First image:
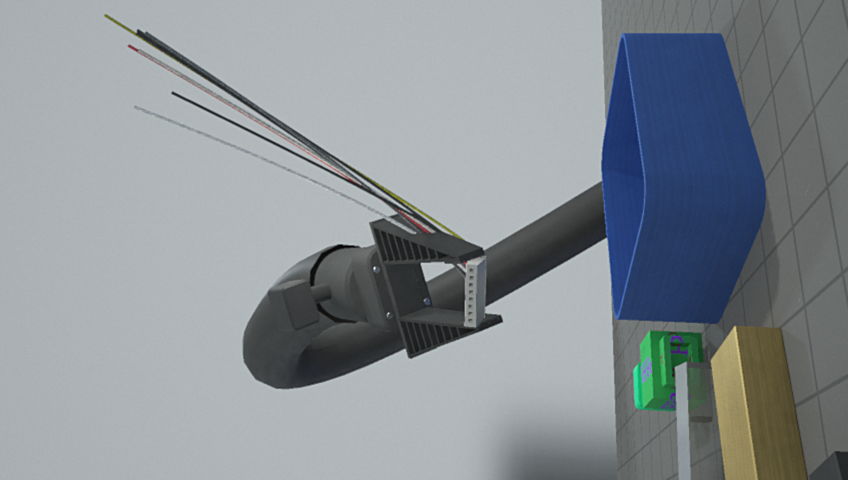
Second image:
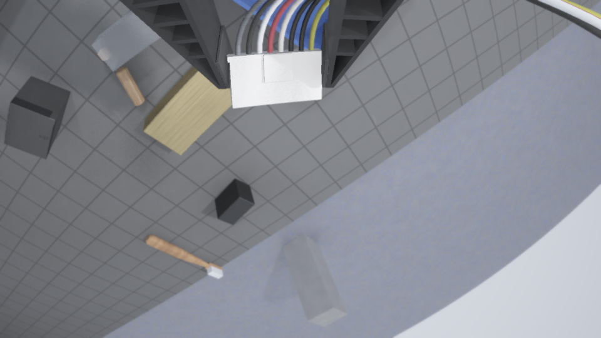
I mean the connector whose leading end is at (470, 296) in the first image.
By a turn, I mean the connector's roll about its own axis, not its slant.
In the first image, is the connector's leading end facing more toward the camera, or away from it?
Toward
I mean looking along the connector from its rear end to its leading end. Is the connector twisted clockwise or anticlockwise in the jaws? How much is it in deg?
Anticlockwise, 17°
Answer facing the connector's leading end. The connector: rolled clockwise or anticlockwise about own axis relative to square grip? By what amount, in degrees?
Clockwise, 17°
